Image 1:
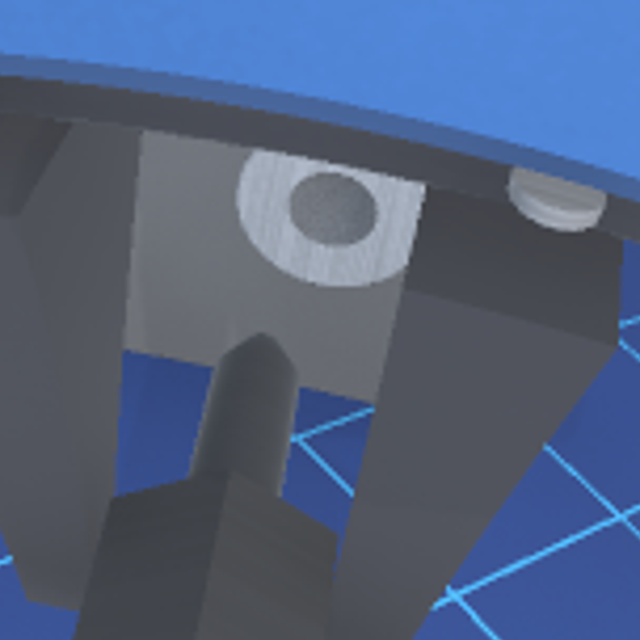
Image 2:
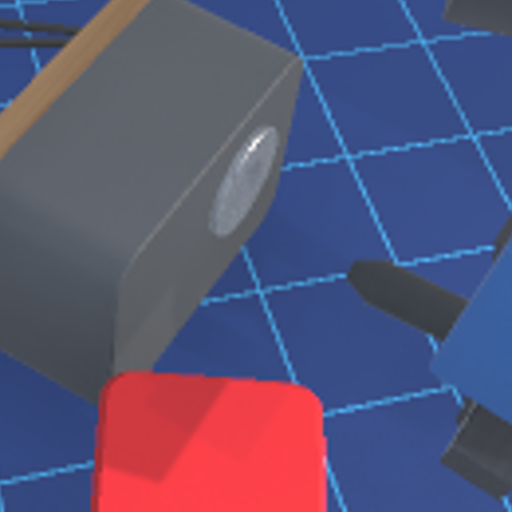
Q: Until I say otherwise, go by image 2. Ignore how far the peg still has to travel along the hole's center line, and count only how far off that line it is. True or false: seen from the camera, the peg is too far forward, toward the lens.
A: False
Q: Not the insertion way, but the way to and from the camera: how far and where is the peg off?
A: 1.3 mm too far from the camera
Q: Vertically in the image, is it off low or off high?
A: Low
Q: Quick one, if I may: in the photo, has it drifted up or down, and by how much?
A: Down, 5.3 mm
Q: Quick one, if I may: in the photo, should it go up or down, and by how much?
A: Up, 5.3 mm
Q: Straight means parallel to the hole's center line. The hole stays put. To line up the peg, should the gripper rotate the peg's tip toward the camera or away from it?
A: Rotate the tip 4° away from the camera.
